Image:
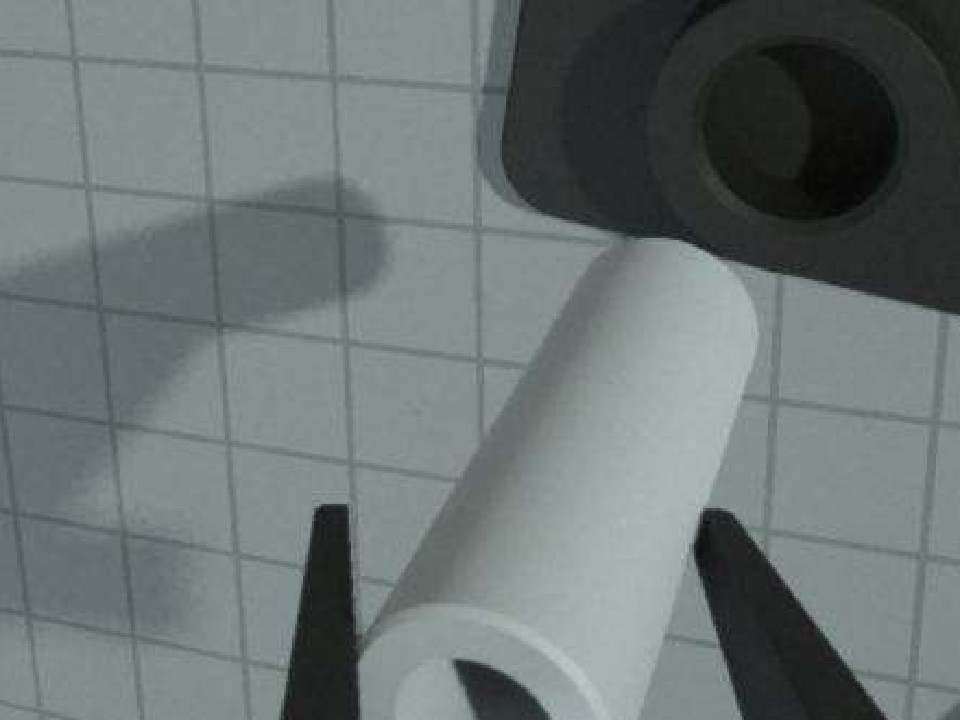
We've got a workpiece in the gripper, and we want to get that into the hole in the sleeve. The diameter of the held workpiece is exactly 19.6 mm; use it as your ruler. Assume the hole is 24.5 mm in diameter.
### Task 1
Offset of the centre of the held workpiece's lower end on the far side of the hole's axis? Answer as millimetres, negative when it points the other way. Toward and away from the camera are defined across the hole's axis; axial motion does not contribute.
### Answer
+7.8
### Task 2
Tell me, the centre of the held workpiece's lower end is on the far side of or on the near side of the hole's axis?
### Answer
far side
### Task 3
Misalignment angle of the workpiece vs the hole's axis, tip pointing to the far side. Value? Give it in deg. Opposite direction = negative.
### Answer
-1
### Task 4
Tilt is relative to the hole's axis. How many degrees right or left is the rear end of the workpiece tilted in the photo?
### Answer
2° left.
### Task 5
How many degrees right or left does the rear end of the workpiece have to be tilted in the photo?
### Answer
2° right.
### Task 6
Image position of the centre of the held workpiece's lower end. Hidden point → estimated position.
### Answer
(663, 323)
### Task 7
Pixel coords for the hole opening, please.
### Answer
(797, 137)
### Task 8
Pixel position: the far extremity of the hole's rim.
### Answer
(772, 220)
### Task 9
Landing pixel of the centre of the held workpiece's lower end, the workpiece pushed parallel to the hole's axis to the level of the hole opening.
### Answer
(717, 172)
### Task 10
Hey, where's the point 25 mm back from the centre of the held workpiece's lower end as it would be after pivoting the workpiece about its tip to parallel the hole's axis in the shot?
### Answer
(618, 449)
